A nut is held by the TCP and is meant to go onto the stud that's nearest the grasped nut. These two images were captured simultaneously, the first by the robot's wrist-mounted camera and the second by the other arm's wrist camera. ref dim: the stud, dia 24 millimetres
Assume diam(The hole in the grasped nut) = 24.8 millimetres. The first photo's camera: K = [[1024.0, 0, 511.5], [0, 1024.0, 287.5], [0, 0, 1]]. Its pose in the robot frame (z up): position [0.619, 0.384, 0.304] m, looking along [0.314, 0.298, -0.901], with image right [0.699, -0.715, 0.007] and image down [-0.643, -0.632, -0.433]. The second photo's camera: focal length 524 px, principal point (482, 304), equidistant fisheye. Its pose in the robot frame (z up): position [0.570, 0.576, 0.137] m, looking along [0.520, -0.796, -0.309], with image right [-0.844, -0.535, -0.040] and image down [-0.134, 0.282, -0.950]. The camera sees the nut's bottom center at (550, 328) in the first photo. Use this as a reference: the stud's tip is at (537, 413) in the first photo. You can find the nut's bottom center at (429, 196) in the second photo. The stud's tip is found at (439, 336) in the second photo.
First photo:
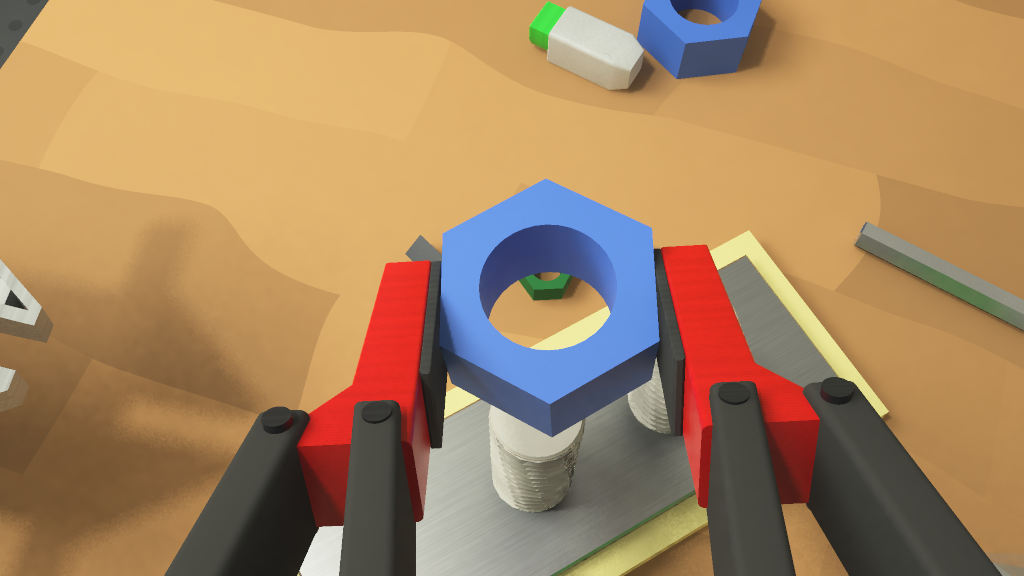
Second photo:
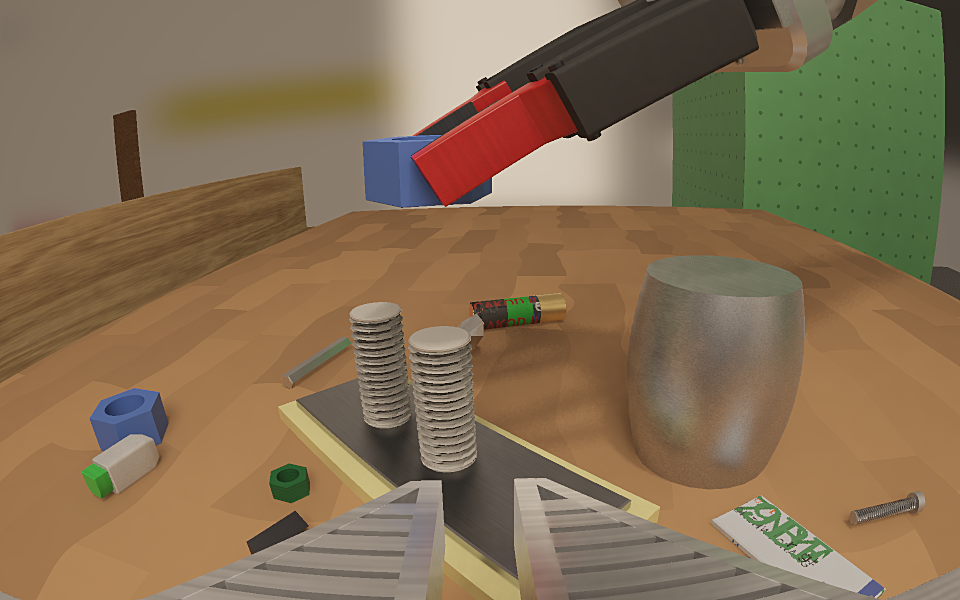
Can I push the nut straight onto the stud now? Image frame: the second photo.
No. Swing the nut's back end 3° farther from the camera, pivoting on its bottom. Move the nut 0.9 mm closer to the camera. Then guide it straight on.
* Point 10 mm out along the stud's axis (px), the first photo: (539, 399)
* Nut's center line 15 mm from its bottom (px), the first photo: (548, 297)
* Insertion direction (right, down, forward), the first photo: [-0.01, 0.43, 0.90]
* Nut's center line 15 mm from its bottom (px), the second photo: (428, 153)
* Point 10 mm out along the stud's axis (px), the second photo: (437, 310)
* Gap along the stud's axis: 51.6 mm
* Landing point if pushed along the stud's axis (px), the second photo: (438, 335)
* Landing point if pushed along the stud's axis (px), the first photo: (541, 413)
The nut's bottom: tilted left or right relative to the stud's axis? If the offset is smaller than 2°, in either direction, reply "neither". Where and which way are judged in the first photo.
Right
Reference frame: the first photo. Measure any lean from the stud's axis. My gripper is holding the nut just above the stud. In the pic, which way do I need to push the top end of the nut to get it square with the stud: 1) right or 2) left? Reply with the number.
1
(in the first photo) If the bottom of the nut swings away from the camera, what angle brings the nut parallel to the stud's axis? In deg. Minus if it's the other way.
-1
